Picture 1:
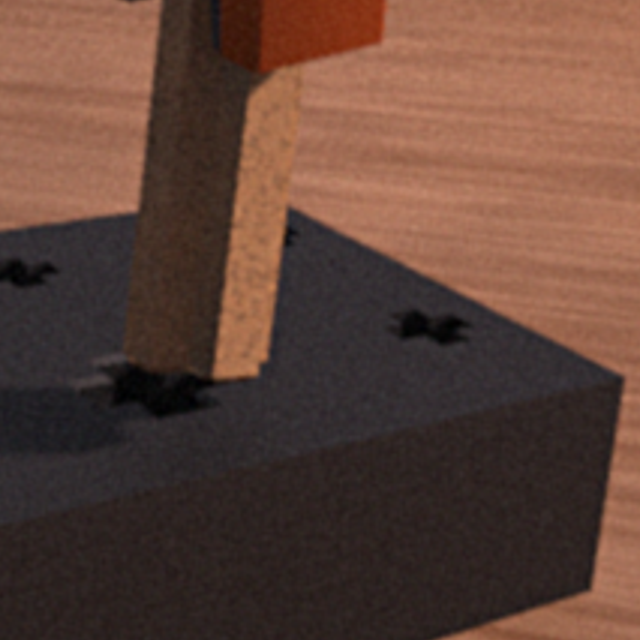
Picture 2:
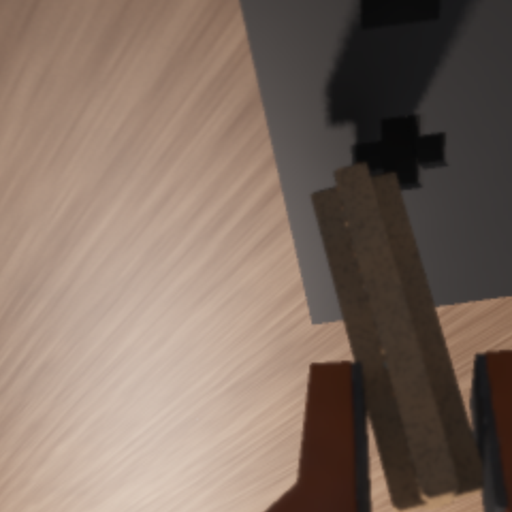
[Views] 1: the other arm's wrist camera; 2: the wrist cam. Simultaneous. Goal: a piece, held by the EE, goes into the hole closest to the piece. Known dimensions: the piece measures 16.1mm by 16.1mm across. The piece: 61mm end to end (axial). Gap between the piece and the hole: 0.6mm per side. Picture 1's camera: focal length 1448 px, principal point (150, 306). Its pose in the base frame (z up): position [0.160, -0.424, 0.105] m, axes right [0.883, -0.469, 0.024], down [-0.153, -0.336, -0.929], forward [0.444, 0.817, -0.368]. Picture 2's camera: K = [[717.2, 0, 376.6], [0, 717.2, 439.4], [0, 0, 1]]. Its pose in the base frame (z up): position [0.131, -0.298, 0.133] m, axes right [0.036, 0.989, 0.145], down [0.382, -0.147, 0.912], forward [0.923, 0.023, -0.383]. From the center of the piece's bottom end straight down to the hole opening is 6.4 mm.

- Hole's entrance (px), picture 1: (153, 381)
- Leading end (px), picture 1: (194, 365)
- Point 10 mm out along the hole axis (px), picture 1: (155, 305)
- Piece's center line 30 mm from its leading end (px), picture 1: (226, 104)
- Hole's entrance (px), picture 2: (401, 155)
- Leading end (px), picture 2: (352, 188)
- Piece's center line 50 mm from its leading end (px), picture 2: (423, 438)
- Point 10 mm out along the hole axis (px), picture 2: (409, 196)
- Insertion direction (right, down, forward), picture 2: [-0.14, -0.91, 0.38]
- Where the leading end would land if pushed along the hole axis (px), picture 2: (348, 162)
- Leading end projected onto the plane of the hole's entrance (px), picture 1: (192, 415)
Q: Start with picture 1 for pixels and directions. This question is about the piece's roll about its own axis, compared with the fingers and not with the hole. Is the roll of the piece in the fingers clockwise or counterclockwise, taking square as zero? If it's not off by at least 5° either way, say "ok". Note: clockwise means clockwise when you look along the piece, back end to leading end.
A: ok
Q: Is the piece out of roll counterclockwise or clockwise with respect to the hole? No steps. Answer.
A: Counterclockwise
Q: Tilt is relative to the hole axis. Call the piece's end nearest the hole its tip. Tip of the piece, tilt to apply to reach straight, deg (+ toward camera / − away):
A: -10°
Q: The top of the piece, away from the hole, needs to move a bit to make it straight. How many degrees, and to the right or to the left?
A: 5° to the left
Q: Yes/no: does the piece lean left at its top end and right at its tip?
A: no
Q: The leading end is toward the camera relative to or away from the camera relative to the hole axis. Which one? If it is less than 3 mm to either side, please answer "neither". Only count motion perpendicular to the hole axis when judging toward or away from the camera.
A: Toward
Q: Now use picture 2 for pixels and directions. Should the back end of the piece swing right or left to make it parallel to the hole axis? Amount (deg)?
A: Left, 5°
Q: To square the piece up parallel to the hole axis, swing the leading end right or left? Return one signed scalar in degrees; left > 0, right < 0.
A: -5
